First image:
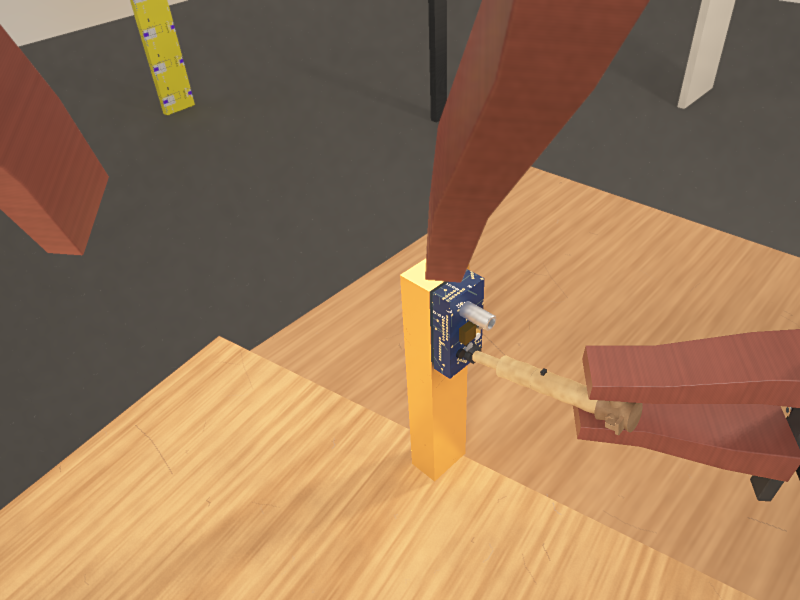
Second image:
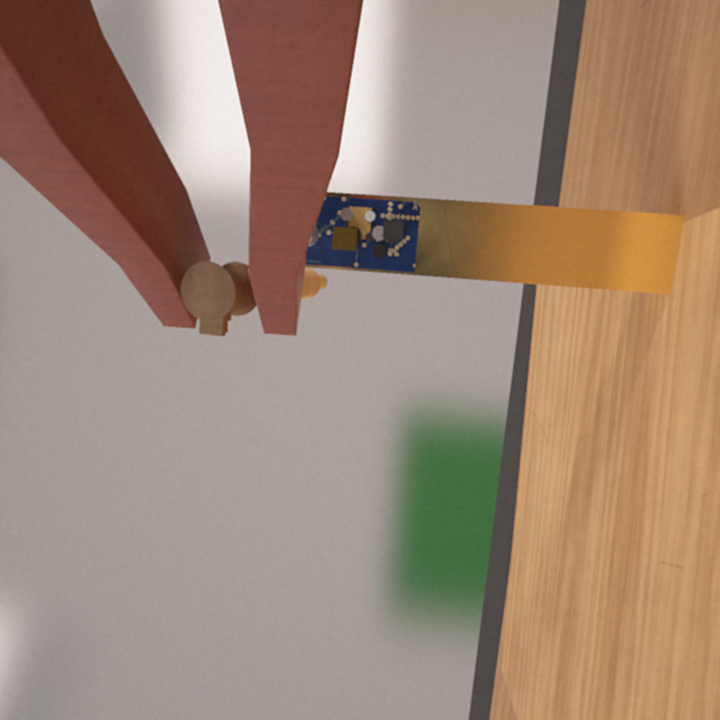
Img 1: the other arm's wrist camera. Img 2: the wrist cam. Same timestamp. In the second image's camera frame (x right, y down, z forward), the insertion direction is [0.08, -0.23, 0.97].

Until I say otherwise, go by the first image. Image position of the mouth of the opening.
(491, 323)

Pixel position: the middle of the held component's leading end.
(475, 355)

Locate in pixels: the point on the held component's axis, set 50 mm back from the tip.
(579, 395)

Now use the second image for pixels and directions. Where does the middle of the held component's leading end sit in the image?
(320, 281)

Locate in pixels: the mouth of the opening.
(299, 235)

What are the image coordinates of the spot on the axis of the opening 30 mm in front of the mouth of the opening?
(280, 237)

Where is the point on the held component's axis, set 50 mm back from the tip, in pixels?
(254, 287)

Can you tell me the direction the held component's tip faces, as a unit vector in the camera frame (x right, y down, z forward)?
[0.25, -0.16, 0.95]

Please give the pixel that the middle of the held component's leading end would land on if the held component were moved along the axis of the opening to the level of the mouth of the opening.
(321, 281)

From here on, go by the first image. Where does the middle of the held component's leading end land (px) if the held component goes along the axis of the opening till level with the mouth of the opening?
(470, 352)

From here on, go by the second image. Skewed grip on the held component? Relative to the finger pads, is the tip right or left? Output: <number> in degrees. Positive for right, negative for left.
13

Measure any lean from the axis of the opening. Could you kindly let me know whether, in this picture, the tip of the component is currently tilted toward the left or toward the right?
The tip is tilted toward the right.

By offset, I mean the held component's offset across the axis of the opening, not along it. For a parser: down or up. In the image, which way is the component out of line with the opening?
down

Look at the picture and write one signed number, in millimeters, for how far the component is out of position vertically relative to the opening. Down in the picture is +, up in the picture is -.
+14.5 mm

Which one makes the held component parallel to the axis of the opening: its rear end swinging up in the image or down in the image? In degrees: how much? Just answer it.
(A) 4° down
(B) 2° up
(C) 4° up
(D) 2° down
A

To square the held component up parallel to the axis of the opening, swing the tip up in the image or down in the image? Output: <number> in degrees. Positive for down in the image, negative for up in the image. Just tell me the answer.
-4

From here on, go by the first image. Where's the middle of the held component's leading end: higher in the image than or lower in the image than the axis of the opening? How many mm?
lower, 15.8 mm

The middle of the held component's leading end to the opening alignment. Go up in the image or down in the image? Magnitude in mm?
up, 15.8 mm
